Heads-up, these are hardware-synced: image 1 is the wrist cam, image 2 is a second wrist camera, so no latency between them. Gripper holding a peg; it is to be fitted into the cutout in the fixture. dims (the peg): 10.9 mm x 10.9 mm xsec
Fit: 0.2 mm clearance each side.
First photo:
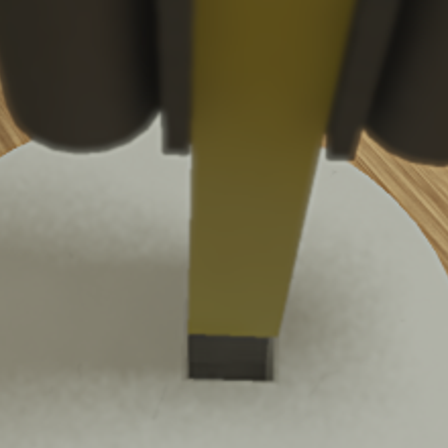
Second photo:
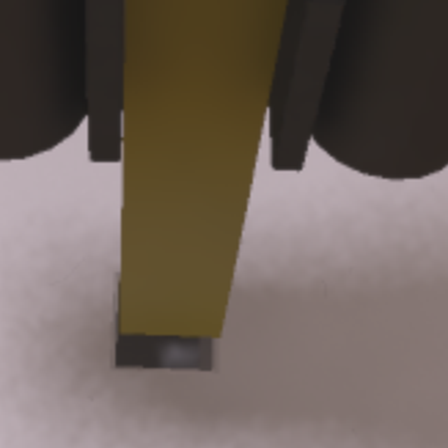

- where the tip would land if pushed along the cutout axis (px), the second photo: (165, 327)
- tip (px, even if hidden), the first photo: (233, 297)
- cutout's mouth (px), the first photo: (230, 339)
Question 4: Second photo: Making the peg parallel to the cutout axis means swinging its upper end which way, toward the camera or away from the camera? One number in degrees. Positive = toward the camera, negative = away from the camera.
4
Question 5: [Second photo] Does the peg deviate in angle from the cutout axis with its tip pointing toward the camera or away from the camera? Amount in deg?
4° toward
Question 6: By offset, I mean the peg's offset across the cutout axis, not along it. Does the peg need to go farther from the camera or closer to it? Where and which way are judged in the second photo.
Farther from the camera, by 1 mm.
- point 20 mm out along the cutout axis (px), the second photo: (177, 243)
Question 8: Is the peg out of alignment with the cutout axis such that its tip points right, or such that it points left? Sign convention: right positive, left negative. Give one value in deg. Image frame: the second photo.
1
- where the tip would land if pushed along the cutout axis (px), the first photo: (231, 334)
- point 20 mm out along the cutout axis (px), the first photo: (236, 254)
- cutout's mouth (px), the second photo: (165, 321)
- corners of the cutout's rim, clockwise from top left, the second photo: (119, 276), (213, 281), (212, 369), (115, 364)
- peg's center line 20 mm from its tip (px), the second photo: (181, 190)
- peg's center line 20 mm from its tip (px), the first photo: (243, 208)
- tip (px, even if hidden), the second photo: (170, 293)
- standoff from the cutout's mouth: 9 mm
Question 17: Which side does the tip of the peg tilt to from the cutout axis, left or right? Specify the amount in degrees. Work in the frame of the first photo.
1° left
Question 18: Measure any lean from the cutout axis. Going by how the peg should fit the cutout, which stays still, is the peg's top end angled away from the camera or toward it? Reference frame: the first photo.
The top end is angled 4 degrees toward the camera.
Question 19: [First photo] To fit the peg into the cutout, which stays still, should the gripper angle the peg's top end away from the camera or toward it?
Angle the top end 4 degrees away from the camera.
